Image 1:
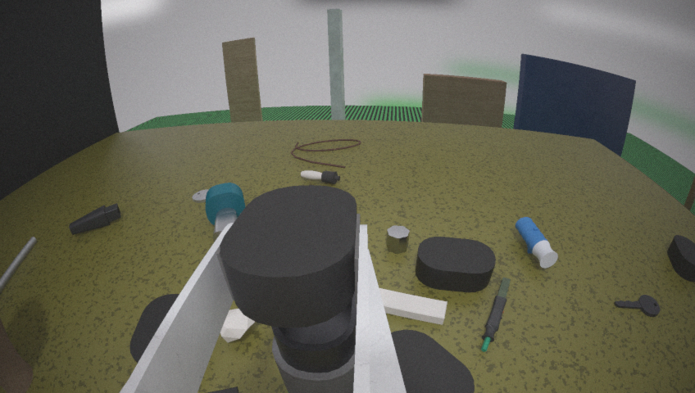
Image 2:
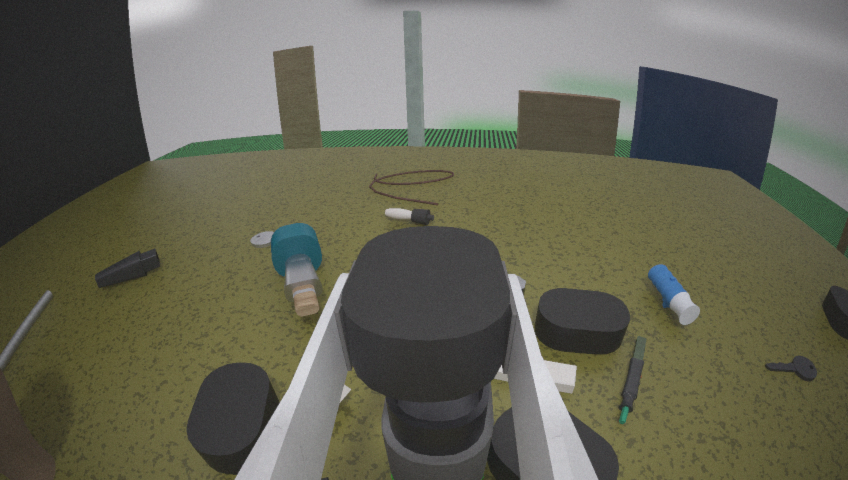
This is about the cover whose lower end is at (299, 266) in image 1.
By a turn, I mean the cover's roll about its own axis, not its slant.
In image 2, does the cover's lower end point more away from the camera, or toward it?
Away

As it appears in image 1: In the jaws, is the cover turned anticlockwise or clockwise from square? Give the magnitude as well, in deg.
0°

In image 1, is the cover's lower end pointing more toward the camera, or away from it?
Away
